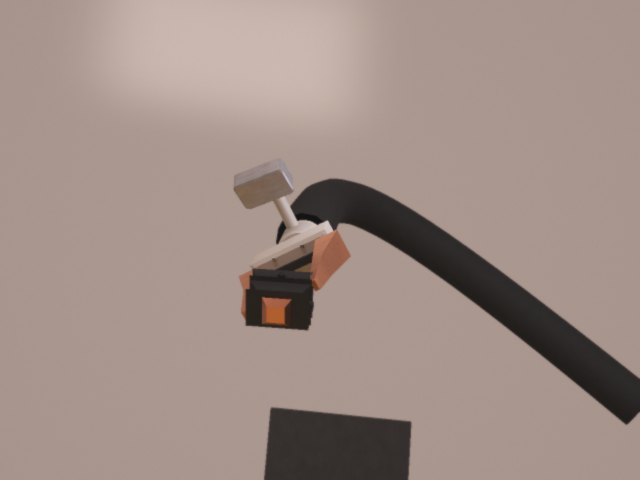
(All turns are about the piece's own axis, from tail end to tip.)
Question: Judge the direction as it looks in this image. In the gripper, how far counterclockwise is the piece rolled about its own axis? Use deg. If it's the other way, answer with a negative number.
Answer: -30
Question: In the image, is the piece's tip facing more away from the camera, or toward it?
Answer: Toward
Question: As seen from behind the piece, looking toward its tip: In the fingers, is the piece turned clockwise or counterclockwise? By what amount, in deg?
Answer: Counterclockwise, 30°
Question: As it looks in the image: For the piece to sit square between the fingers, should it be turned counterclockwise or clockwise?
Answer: Counterclockwise
